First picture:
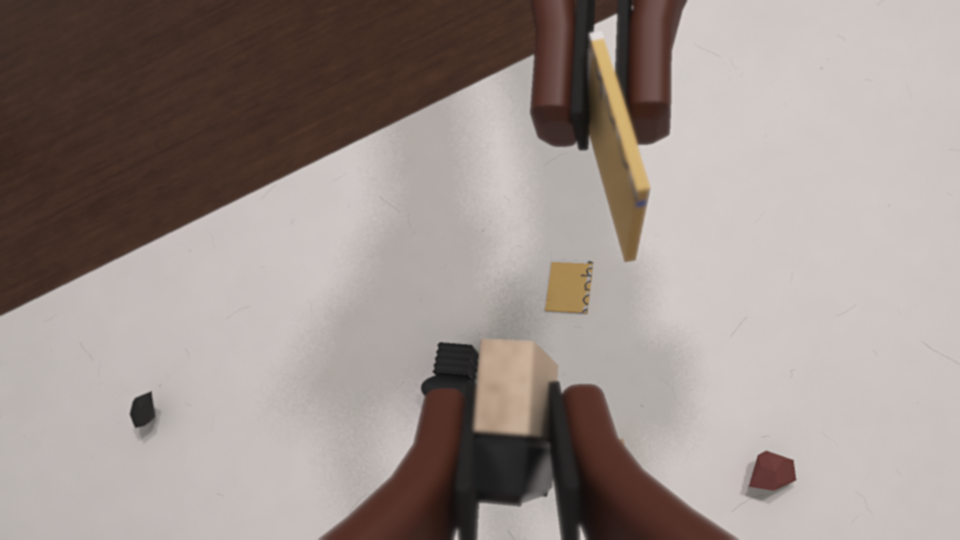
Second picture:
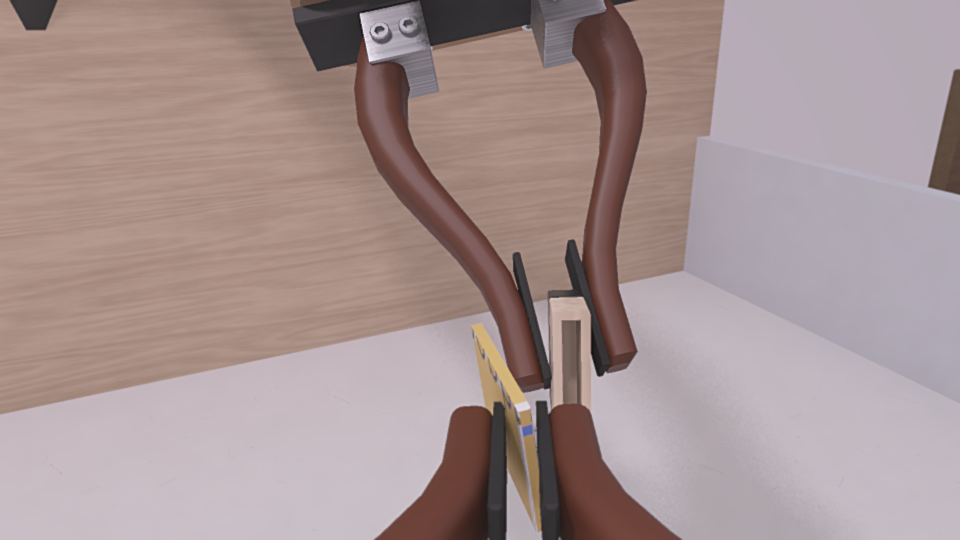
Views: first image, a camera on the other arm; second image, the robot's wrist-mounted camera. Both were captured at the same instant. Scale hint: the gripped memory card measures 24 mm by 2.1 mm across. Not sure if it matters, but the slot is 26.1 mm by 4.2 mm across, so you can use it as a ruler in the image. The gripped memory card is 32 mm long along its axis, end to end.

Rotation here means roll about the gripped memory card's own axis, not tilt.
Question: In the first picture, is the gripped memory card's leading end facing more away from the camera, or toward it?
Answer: toward

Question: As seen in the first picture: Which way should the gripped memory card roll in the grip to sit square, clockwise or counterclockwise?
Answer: counterclockwise
